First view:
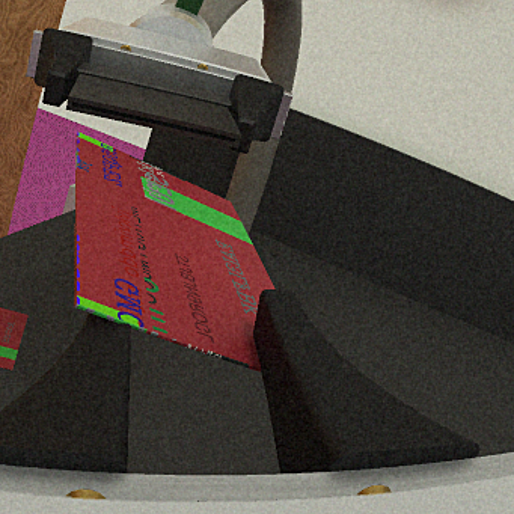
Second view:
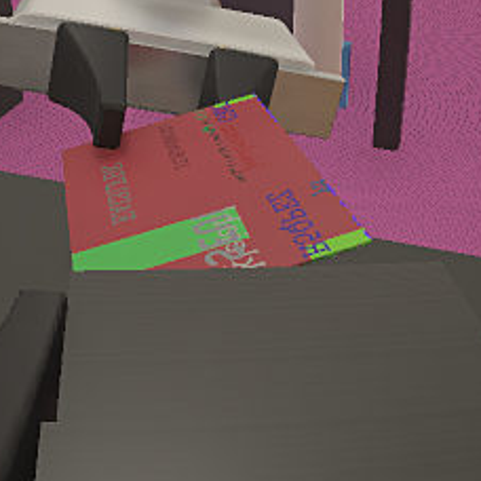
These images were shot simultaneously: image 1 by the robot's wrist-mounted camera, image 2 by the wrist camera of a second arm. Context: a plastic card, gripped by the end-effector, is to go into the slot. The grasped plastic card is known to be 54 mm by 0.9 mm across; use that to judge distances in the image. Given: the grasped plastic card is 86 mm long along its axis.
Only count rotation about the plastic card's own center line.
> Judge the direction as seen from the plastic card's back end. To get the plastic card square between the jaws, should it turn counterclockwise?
yes
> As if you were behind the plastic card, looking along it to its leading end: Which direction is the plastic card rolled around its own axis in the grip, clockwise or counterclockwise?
clockwise
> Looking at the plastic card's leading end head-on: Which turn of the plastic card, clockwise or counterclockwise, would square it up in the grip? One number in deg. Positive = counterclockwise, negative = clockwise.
-25
